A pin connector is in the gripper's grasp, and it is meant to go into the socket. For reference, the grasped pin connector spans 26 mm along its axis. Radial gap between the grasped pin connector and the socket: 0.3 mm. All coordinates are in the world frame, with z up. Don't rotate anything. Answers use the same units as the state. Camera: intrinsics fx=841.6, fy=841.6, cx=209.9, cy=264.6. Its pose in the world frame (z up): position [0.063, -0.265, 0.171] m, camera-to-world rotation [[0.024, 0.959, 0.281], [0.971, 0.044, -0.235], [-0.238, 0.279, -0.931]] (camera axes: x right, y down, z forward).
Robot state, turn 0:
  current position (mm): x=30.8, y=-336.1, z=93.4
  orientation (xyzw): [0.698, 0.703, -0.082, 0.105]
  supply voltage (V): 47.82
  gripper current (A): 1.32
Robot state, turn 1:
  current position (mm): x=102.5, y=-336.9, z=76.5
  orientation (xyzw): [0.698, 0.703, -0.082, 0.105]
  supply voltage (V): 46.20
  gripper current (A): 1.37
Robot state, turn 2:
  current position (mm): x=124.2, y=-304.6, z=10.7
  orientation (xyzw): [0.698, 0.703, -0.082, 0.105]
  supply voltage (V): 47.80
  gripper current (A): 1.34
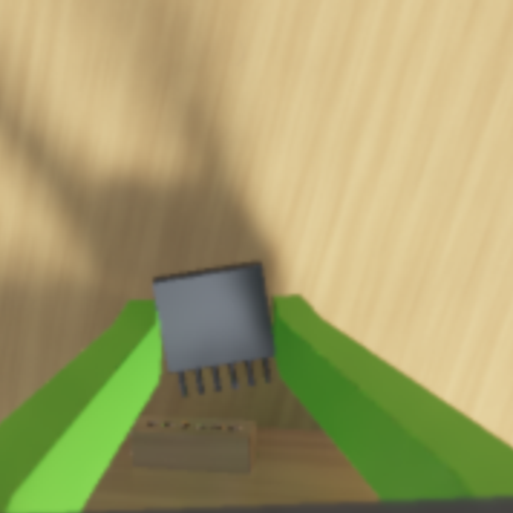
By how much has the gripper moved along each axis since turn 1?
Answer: x=21.7, y=32.3, z=-65.8

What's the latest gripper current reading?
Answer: 1.34 A
